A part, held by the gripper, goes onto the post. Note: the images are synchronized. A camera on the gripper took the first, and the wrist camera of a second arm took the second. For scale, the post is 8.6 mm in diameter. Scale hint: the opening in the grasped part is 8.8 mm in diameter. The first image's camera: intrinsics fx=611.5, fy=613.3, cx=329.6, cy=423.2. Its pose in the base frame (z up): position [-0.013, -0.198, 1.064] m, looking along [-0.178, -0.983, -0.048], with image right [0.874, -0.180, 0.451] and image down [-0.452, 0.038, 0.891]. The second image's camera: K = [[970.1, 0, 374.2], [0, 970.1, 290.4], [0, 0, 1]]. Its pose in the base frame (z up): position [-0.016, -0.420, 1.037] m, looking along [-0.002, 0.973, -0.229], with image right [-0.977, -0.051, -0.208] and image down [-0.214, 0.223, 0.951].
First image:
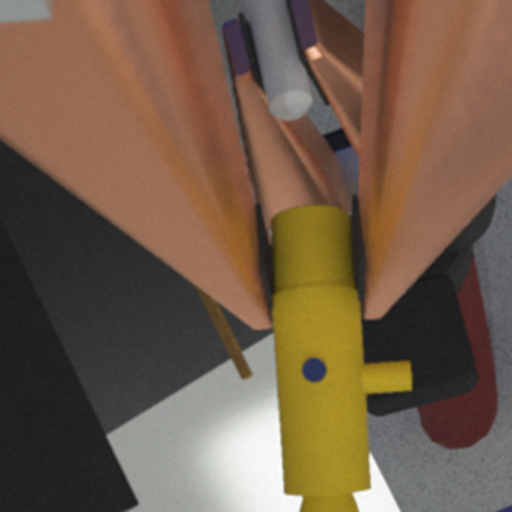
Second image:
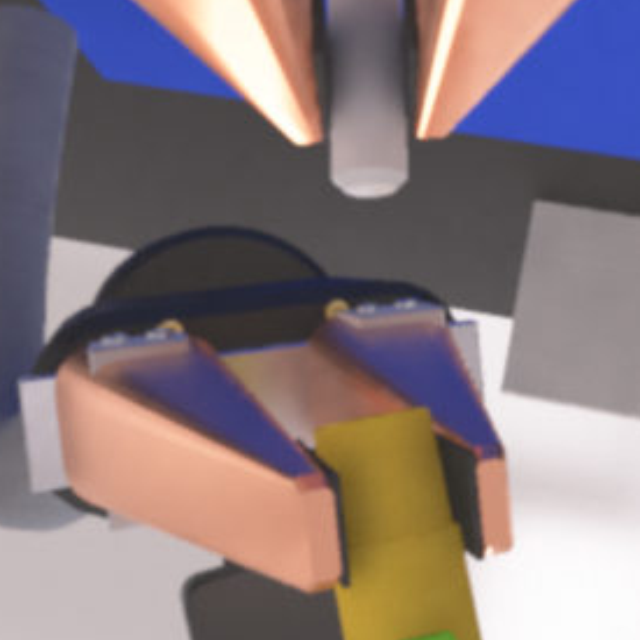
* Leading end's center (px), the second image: (370, 418)
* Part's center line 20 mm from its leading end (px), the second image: (404, 591)

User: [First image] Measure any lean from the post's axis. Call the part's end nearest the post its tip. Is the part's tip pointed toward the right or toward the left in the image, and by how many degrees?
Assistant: Toward the right, 9°

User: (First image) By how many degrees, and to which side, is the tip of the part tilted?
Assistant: 9° to the right
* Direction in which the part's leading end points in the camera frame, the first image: [-0.06, -1.00, 0.01]
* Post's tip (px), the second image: (370, 190)
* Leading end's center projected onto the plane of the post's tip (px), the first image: (280, 83)

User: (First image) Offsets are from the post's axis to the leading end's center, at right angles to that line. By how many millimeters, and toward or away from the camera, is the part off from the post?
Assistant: 9.4 mm toward the camera.

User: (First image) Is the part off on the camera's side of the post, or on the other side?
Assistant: the camera's side
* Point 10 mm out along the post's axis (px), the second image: (372, 277)
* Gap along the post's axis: 25.2 mm

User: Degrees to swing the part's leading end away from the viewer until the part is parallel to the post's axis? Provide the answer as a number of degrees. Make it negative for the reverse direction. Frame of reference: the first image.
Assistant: 3

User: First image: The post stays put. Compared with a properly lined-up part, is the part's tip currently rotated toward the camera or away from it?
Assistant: The tip is rotated 3° toward the camera.
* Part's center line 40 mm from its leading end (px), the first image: (324, 447)
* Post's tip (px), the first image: (292, 111)
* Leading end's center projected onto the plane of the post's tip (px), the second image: (364, 210)
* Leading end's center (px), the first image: (310, 219)
